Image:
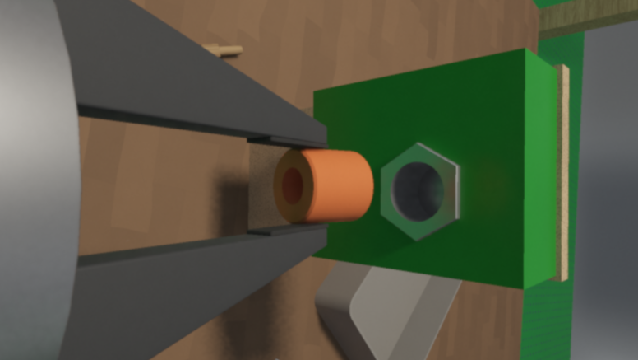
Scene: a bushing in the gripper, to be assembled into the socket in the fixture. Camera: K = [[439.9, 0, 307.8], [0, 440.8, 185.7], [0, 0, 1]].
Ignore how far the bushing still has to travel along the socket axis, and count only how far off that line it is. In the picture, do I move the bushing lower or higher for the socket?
Move it lower in the picture.
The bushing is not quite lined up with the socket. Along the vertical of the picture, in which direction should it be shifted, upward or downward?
Downward
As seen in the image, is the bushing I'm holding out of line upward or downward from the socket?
upward
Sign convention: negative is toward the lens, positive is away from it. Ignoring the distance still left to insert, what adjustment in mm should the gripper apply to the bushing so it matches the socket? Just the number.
-2.5
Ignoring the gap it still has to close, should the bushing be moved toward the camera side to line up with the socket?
Yes
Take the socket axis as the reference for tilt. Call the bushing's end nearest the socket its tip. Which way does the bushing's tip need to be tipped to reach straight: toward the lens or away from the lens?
Away from the lens, by 9°.
